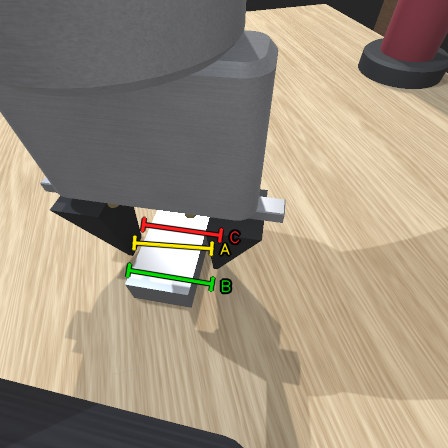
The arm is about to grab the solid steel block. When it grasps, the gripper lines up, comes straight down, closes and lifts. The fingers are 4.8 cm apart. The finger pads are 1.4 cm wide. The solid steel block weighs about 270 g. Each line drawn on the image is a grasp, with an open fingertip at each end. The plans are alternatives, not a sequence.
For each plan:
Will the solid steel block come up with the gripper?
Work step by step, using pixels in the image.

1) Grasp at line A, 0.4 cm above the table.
Open fingertips: (134, 242) and (211, 248)
Way in: clear.
The fingers overlap it by 1.3 cm from their tips.
Width at the pads: 3.2 cm
Once gripped, the pads press on it head-on.
Weight: about 270 g
Center of mass: (176, 246), 0.3 cm horizontally from the middle of where it's gripped
The pads can hold that.
Answer: Yes

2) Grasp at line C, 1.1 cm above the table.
Open fingertips: (143, 224) and (220, 235)
Way in: clear.
The fingers overlap it by 0.5 cm from their tips.
Width at the pads: 3.2 cm
Once gripped, the pads press on it head-on.
Weight: about 270 g
Center of mass: (176, 246), 1.0 cm horizontally from the middle of where it's gripped
The pads can hold that.
Answer: Yes
